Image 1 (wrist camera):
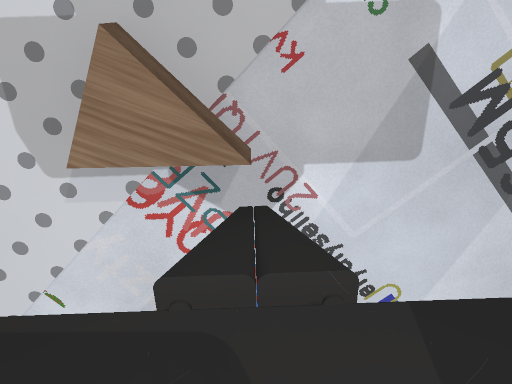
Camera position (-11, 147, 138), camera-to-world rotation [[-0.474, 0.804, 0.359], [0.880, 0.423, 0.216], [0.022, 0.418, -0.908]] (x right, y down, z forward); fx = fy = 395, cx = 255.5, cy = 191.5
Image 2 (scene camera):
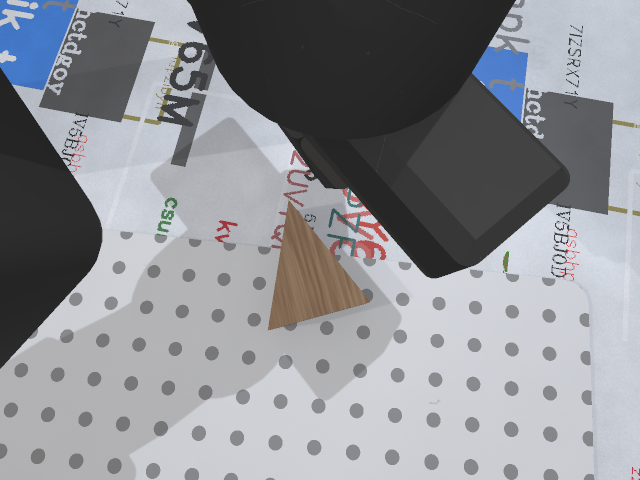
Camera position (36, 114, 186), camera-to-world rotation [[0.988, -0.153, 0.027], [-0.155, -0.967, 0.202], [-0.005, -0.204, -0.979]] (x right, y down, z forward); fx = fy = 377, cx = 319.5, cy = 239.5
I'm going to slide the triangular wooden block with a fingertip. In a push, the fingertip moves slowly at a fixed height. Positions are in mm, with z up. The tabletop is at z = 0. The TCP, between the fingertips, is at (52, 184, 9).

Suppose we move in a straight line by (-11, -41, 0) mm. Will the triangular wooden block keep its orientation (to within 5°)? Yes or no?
Yes
